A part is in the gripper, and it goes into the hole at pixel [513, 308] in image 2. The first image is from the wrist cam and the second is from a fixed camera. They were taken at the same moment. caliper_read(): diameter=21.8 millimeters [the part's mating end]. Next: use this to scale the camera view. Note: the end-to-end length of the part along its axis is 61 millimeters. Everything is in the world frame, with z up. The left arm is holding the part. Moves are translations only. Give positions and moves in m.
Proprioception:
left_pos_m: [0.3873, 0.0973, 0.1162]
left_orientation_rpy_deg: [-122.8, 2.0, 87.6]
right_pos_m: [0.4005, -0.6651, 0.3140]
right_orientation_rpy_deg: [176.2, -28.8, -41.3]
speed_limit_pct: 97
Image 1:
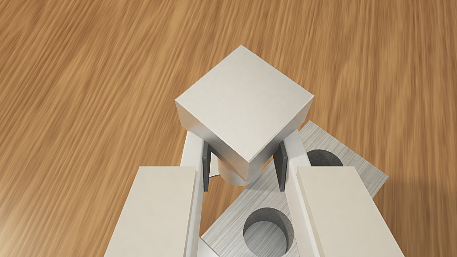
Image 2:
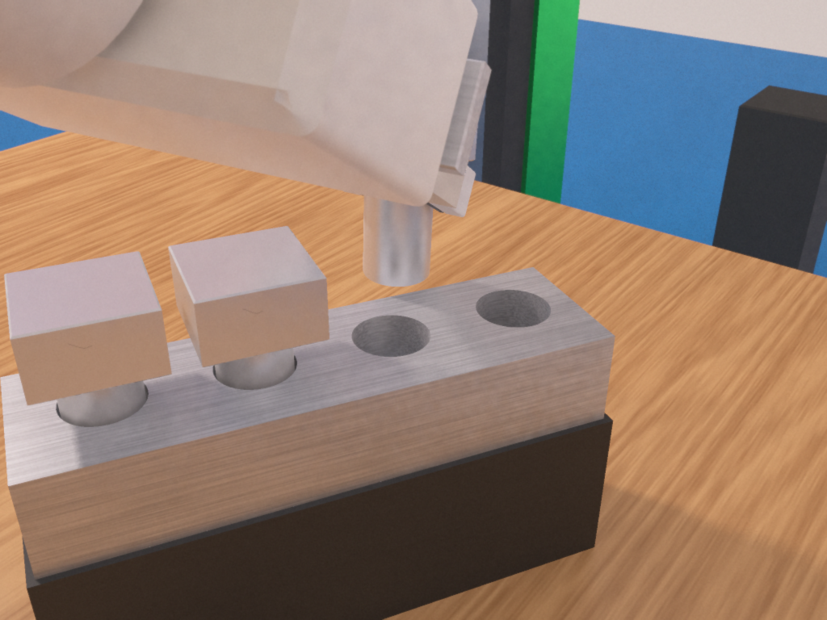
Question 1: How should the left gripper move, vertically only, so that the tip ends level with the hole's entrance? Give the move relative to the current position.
[0.0000, 0.0000, -0.0035]
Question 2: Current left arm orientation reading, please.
[-122.8, 2.0, 87.6]
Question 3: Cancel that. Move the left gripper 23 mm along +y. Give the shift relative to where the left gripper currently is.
[0.0000, 0.0230, 0.0000]
